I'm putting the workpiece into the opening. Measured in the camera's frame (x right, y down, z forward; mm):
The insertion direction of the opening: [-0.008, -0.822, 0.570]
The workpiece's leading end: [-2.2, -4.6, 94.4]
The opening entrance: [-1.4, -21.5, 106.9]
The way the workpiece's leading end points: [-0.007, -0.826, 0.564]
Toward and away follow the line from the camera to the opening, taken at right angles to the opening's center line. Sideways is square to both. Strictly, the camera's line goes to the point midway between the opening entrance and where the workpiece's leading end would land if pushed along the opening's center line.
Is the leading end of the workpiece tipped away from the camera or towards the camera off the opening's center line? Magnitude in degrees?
towards, 0.4°
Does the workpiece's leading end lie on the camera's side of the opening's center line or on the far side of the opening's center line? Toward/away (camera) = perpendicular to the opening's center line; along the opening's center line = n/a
camera's side
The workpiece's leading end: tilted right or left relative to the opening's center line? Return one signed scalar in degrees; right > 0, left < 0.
0.1
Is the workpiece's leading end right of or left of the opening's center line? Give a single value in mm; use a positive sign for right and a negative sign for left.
-1.0
